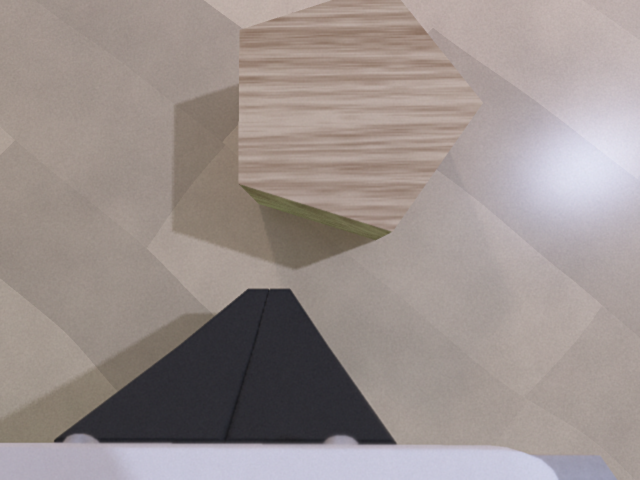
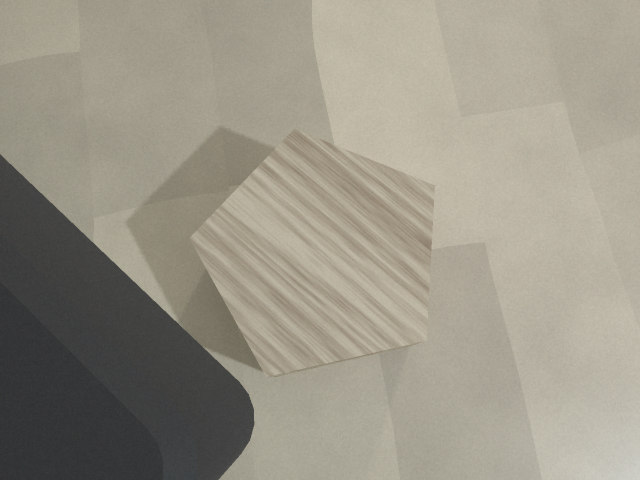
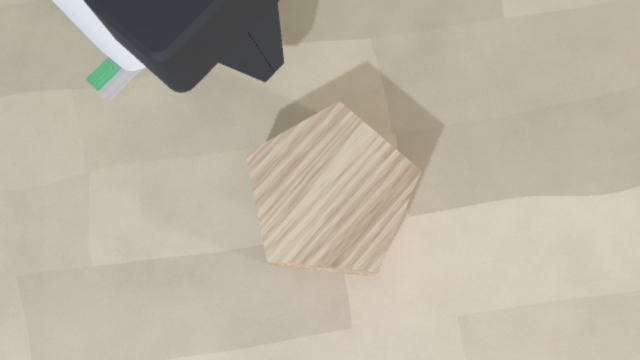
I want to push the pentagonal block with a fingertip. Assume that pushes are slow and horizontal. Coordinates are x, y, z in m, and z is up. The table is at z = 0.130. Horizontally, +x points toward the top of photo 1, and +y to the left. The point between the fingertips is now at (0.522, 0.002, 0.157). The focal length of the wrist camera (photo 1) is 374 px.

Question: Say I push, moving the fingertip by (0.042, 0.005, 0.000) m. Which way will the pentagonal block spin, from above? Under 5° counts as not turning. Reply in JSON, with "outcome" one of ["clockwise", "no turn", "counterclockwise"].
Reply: {"outcome": "clockwise"}

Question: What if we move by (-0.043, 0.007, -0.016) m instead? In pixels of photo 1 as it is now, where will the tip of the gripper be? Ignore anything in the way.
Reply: (253, 431)

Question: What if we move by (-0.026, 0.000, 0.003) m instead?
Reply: (267, 395)

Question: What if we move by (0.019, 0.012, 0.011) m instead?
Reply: (218, 224)
